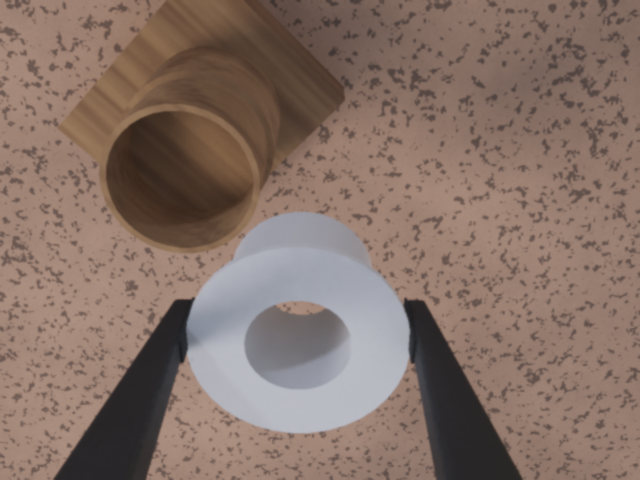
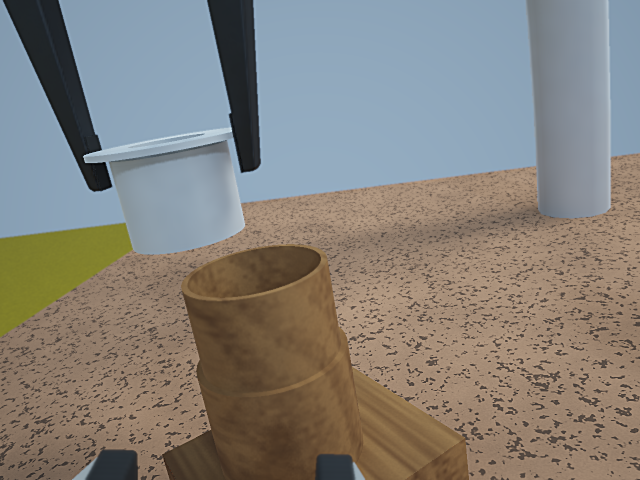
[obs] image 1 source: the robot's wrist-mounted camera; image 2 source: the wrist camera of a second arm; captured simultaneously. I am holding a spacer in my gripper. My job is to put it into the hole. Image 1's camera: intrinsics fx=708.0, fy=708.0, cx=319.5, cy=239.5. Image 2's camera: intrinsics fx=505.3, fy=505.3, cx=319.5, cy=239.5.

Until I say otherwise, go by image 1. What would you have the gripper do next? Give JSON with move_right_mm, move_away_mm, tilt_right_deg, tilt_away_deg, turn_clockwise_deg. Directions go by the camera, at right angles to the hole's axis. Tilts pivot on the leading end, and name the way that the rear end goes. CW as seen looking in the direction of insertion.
{"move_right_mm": -38.5, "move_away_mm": -16.8, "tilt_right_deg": 0, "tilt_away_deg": 0, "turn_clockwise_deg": 0}
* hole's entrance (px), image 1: (179, 182)
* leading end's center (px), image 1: (302, 275)
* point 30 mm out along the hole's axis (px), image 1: (156, 230)
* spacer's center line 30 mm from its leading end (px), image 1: (298, 337)
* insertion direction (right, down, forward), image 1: [0.00, -0.45, 0.89]
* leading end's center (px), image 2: (190, 235)
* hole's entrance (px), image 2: (254, 268)
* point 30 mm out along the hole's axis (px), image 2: (233, 169)
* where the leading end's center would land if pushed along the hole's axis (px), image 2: (193, 248)
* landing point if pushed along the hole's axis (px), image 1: (302, 267)
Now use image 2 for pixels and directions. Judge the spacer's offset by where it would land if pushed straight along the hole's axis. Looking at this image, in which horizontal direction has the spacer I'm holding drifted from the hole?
To the left.
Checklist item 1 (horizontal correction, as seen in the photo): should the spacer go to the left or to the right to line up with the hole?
Right
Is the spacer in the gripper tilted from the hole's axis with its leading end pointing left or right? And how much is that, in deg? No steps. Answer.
left, 0.2 deg
